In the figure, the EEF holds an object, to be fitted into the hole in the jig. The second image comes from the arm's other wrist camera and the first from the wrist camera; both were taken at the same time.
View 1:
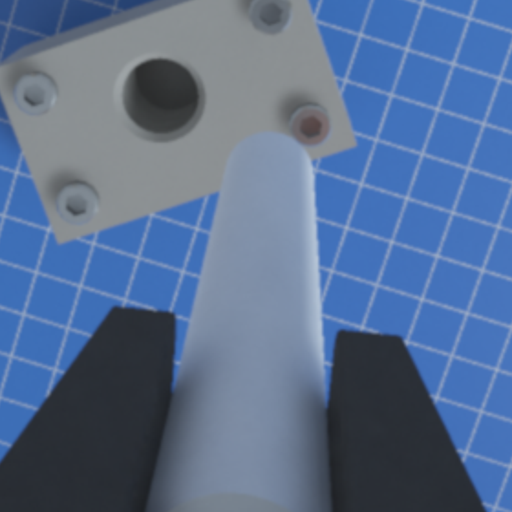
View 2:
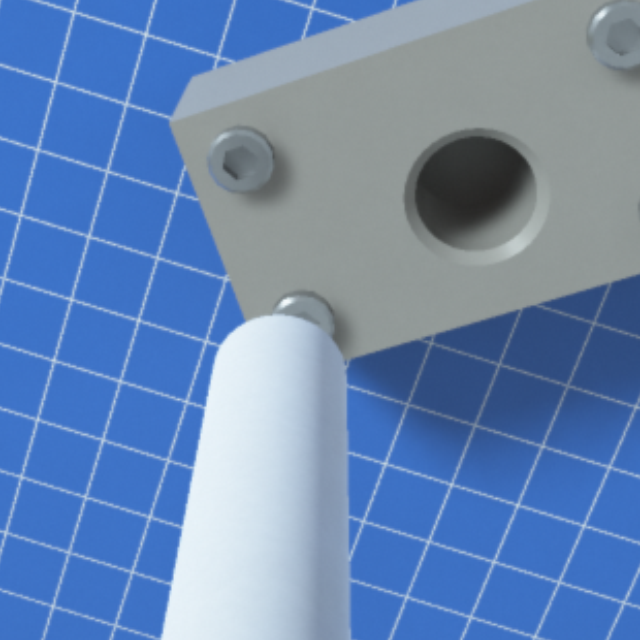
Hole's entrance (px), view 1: (159, 97)
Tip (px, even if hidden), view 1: (269, 171)
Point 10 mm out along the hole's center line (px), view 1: (150, 114)
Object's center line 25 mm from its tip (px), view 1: (261, 264)
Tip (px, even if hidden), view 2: (280, 370)
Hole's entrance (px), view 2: (476, 198)
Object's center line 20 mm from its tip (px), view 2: (267, 514)
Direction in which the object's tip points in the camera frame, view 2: [0.07, -0.31, 0.95]
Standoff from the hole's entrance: 37.9 mm
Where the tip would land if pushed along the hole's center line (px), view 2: (302, 205)
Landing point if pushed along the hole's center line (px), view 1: (270, 91)
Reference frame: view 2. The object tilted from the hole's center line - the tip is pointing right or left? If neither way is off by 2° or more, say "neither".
neither
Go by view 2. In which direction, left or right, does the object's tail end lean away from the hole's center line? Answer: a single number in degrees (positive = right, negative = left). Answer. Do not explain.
1
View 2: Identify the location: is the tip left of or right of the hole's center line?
Left
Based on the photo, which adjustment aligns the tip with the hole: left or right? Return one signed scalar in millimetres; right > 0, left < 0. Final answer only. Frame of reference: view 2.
16.7
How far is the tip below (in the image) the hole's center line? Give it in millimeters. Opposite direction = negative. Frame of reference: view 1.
-1.1
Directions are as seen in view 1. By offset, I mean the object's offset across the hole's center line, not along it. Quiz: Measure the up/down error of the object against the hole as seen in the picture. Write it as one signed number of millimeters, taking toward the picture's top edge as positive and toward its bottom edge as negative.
+1.1 mm
